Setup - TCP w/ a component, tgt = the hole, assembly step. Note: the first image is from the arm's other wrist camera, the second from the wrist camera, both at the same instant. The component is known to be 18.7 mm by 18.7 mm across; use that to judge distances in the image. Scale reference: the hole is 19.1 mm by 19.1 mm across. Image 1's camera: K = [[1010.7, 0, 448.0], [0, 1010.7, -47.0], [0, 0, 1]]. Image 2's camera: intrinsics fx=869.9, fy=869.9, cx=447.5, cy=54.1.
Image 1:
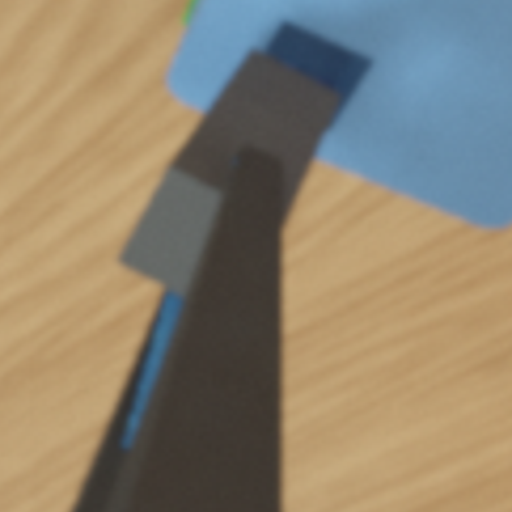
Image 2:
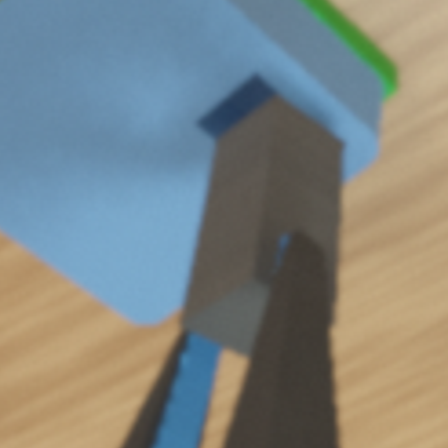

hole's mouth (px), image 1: [307, 76]
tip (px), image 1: [274, 110]
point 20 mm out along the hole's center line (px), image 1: [295, 144]
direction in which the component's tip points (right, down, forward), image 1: [0.09, -0.29, 0.95]
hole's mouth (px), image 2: [257, 126]
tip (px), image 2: [281, 140]
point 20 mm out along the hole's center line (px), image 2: [239, 182]
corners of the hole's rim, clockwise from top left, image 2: [194, 123], [255, 71], [320, 129], [259, 177]
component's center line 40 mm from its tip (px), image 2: [260, 307]
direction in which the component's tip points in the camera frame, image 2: [-0.06, -0.64, 0.76]
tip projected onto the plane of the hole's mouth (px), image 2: [285, 123]
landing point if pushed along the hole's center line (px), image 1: [279, 89]

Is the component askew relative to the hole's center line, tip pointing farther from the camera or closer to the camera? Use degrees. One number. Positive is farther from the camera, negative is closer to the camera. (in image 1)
9.1

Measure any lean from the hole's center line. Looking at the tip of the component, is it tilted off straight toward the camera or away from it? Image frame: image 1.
Away

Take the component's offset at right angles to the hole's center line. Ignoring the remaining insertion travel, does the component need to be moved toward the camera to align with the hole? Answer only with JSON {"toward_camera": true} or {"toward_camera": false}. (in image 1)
{"toward_camera": true}

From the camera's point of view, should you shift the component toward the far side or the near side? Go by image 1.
The near side

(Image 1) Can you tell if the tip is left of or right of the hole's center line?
left

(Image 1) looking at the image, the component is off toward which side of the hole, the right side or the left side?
the left side

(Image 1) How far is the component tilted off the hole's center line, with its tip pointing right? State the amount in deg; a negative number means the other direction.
8.4

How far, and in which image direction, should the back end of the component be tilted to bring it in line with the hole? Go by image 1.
8.4° to the right

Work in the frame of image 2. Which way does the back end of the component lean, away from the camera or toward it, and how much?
Away from the camera, 10.9 degrees.

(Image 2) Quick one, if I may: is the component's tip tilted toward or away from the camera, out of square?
Toward
